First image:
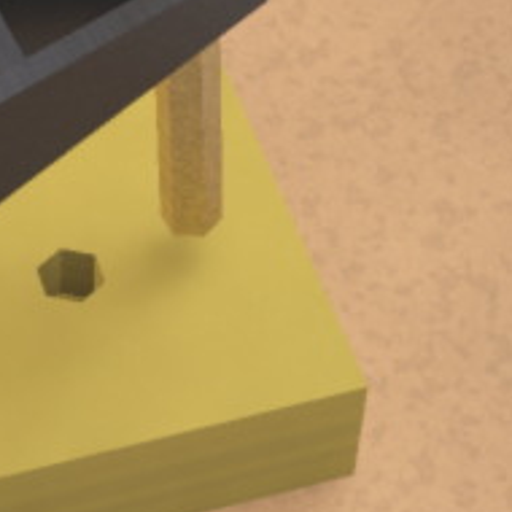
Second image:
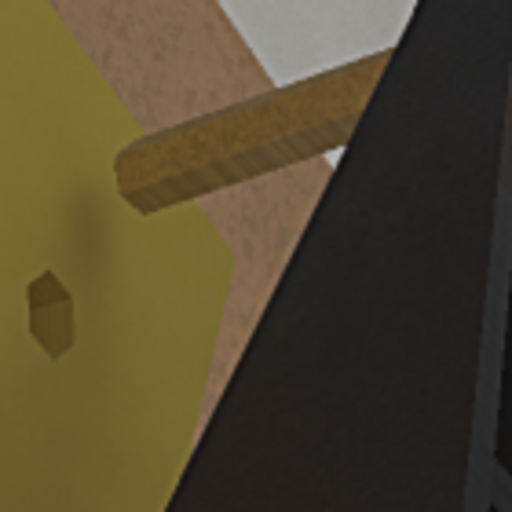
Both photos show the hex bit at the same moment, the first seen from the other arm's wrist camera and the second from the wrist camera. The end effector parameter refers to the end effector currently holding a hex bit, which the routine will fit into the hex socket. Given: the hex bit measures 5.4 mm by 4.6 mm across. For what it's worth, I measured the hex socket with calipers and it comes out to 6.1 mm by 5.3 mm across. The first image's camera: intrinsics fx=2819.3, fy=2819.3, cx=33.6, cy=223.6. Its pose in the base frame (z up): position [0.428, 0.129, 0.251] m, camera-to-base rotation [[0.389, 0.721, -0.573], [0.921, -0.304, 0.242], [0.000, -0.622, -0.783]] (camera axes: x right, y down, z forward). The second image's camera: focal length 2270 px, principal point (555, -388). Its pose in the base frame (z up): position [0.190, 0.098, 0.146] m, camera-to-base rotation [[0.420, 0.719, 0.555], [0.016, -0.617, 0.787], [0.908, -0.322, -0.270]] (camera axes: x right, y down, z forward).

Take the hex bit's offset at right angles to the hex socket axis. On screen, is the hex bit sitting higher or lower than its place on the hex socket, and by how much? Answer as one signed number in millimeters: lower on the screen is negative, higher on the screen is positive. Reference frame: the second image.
+7.2 mm
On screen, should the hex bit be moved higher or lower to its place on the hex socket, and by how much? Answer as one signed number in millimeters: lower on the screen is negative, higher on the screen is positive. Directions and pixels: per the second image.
-7.2 mm
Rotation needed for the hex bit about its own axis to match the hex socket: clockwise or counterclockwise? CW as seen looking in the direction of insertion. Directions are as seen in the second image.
Clockwise
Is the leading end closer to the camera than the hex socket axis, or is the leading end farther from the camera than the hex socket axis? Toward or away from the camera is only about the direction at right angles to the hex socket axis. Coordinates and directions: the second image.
Farther
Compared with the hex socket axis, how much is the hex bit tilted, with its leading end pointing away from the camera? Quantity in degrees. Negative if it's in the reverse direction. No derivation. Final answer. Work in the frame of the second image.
5
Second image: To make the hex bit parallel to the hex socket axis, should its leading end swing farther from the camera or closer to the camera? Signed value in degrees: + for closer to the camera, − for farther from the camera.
5
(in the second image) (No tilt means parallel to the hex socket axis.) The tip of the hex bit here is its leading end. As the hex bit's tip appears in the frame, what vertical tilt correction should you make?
Tip tilted up
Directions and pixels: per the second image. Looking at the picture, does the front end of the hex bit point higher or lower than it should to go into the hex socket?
lower
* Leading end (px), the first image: (191, 218)
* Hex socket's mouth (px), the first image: (70, 275)
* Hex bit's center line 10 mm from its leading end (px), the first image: (189, 136)
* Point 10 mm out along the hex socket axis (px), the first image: (72, 201)
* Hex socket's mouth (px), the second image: (51, 314)
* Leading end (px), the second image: (134, 179)
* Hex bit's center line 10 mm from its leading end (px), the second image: (250, 138)
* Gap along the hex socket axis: 3.8 mm
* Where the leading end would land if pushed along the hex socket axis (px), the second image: (88, 192)
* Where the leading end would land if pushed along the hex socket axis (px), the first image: (189, 245)
